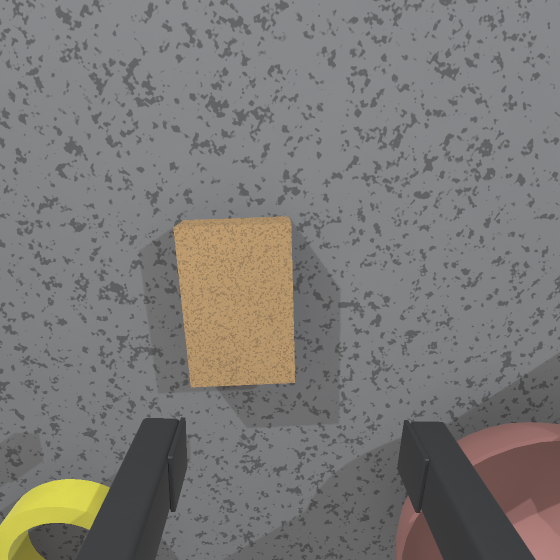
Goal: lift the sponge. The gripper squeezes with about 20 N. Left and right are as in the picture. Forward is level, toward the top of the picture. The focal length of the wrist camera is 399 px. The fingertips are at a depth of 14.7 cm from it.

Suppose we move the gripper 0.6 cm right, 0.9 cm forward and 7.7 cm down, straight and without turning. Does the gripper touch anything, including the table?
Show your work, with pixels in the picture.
Path of the gripper's tip: [294, 443] to [296, 334]
Height above the table: 11.5 cm to 3.8 cm
Nothing is in the way.
Answer: No.

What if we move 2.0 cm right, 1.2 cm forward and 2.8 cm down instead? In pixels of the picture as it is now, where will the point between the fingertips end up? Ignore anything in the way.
[337, 374]
